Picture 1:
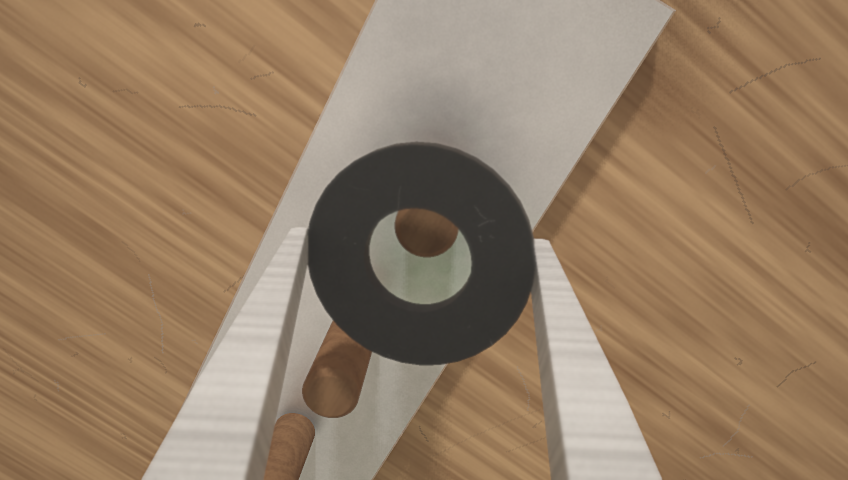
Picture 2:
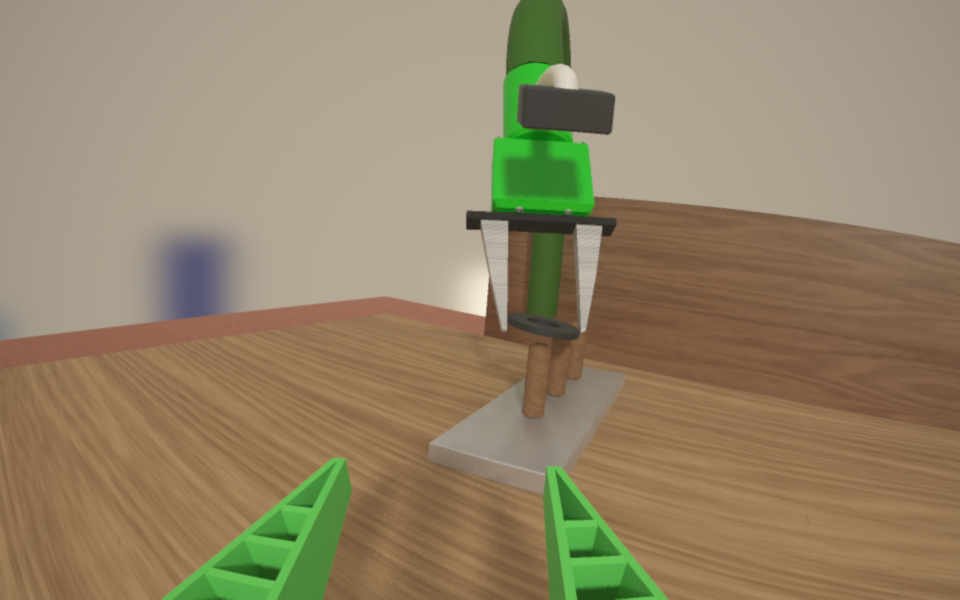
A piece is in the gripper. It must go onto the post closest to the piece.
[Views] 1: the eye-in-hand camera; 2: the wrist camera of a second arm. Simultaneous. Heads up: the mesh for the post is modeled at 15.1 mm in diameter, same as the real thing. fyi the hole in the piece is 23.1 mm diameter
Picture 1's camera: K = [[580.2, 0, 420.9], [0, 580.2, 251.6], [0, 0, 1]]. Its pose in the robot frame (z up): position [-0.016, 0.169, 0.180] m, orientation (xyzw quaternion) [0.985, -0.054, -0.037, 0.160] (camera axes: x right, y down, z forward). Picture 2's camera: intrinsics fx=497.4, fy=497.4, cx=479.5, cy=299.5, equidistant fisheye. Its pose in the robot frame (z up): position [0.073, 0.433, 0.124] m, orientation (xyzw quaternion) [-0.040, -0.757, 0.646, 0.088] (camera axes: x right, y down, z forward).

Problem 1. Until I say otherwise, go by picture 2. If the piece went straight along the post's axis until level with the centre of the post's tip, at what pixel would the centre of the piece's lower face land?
(540,343)

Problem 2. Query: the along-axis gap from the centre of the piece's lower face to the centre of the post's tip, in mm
10 mm

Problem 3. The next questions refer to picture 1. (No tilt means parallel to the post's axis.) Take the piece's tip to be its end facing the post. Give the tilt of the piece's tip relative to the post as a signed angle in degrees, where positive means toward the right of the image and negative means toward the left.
+7°

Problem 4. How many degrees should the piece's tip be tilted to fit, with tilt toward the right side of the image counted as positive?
-7°

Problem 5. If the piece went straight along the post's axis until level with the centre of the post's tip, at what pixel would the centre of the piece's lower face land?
(423,241)

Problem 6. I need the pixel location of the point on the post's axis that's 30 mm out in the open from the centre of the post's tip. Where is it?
(418,274)

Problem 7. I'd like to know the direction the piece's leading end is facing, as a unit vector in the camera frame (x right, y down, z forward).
[0.18, -0.31, 0.93]

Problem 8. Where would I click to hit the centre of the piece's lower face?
(420,255)

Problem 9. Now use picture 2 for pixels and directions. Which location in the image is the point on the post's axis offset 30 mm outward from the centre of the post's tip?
(545,299)

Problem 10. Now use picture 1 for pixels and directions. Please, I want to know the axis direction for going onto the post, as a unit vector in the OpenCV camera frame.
[0.06, -0.32, 0.95]

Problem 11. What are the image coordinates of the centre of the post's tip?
(426,228)

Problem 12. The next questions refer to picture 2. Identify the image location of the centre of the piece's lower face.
(542,329)

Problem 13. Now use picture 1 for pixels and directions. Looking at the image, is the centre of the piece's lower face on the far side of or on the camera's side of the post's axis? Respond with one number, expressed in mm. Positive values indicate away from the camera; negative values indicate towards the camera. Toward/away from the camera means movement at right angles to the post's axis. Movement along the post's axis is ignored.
3

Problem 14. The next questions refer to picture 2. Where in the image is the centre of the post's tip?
(540,344)
